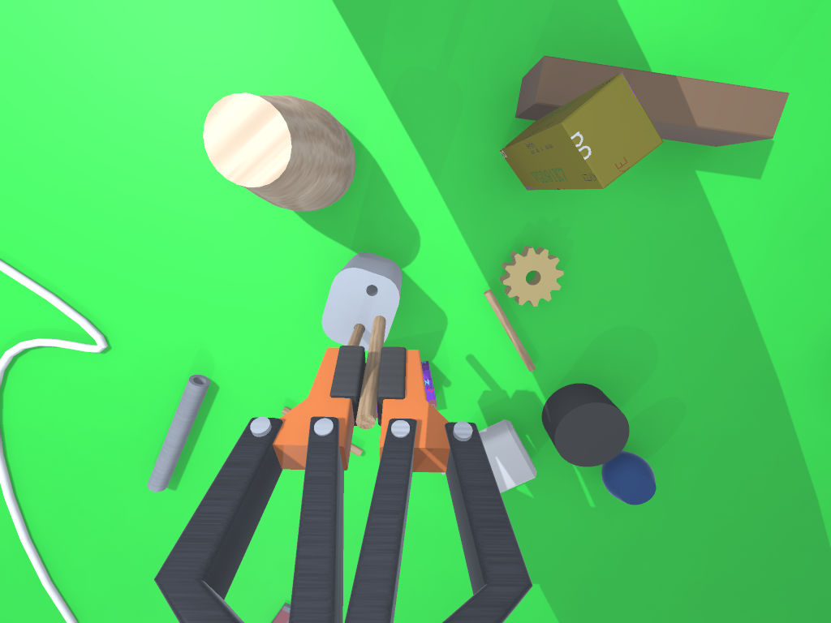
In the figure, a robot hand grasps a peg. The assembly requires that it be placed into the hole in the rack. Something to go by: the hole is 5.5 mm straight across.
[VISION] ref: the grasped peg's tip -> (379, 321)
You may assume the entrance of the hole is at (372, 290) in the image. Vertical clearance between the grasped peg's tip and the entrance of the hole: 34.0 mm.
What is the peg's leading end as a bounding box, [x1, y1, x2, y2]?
[373, 315, 386, 326]

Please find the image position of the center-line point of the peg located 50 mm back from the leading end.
(368, 398)

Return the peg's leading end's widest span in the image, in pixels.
12 px

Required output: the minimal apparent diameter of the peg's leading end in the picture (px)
11 px

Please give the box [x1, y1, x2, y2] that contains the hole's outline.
[366, 284, 377, 296]

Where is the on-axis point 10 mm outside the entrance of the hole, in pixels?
(369, 295)

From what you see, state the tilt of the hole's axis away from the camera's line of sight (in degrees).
15 deg

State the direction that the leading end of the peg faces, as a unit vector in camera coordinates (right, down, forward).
[-0.02, -0.40, 0.92]

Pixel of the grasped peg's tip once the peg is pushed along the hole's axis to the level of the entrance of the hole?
(385, 298)

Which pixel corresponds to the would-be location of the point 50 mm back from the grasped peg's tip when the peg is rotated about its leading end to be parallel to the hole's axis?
(365, 380)

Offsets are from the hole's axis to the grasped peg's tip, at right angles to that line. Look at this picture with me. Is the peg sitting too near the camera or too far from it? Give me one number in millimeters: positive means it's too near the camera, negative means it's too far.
-1.8 mm

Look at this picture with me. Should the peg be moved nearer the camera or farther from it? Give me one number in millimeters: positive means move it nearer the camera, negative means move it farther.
+1.8 mm

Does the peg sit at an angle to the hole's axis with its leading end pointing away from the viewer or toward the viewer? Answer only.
Toward

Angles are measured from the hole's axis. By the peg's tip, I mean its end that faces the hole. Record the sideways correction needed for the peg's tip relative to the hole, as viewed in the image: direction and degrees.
Right, 3°

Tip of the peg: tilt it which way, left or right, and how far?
3° to the right

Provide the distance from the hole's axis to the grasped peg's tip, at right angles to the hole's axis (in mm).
7.3 mm
